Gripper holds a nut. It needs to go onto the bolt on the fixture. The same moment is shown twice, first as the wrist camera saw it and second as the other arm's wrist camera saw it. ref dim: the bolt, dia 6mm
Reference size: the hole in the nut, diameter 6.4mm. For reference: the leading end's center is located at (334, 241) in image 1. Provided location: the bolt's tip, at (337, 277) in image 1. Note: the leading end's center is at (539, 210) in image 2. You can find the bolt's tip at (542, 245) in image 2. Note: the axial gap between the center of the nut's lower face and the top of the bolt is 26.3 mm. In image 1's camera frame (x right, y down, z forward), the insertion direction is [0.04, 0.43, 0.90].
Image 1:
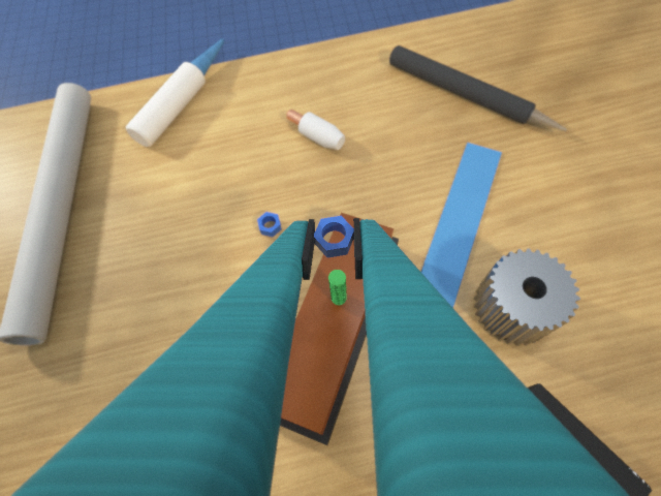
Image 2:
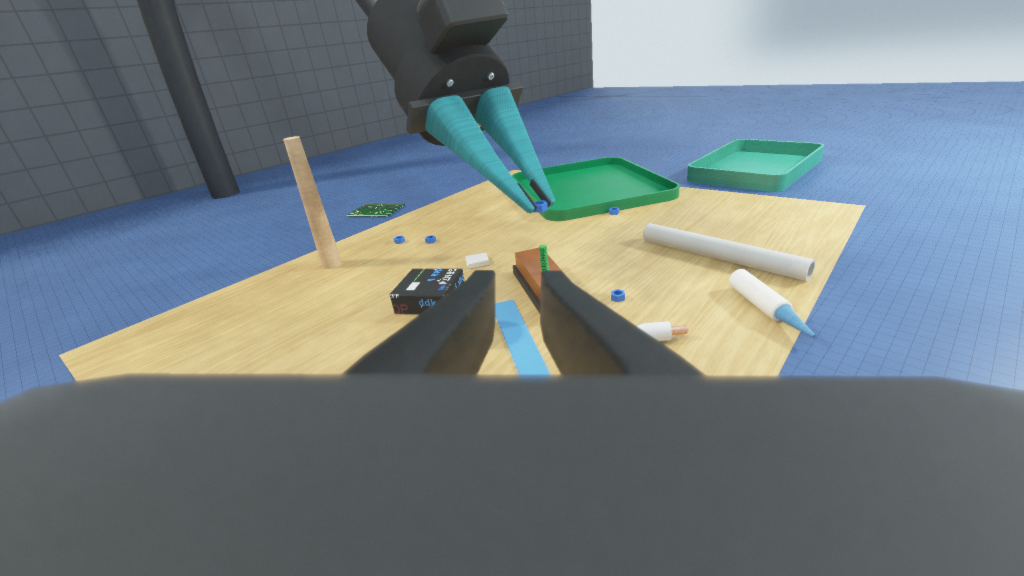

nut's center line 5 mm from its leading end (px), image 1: (333, 232)
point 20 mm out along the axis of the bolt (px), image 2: (540, 219)
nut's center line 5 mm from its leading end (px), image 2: (539, 203)
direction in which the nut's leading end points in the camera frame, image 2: [0.10, 0.87, 0.48]
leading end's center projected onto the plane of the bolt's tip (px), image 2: (543, 245)
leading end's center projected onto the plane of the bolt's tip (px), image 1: (337, 276)
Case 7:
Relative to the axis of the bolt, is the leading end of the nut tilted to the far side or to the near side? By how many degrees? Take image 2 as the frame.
0°
